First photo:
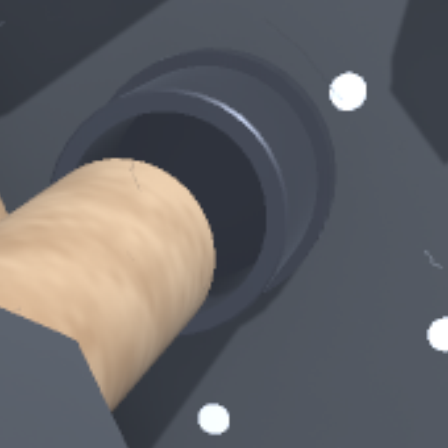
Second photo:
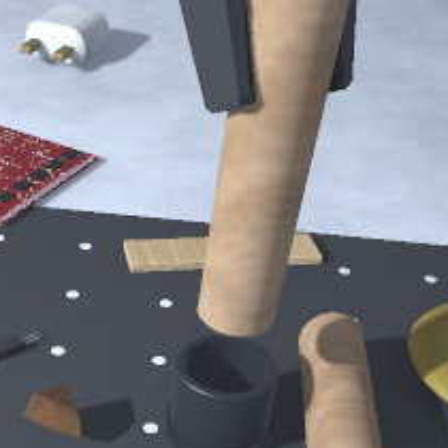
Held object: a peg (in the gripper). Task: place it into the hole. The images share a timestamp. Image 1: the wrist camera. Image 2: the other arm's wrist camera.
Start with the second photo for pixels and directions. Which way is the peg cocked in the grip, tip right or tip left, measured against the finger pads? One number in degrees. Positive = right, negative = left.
-3
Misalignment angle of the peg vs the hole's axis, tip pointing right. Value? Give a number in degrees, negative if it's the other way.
-2
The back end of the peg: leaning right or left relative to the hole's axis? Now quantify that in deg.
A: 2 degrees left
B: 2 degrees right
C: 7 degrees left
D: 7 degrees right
B
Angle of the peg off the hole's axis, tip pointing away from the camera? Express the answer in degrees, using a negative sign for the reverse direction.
-1
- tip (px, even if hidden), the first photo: (126,250)
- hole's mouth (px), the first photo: (163,218)
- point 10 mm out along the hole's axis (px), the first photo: (143,234)
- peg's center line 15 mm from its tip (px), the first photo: (87,285)
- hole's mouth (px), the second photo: (227,365)
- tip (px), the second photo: (234,319)
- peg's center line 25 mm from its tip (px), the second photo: (249,244)
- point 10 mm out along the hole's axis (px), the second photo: (230,339)
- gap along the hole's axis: 17.5 mm
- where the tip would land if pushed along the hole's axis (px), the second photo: (227,364)
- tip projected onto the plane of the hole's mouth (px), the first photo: (162,219)
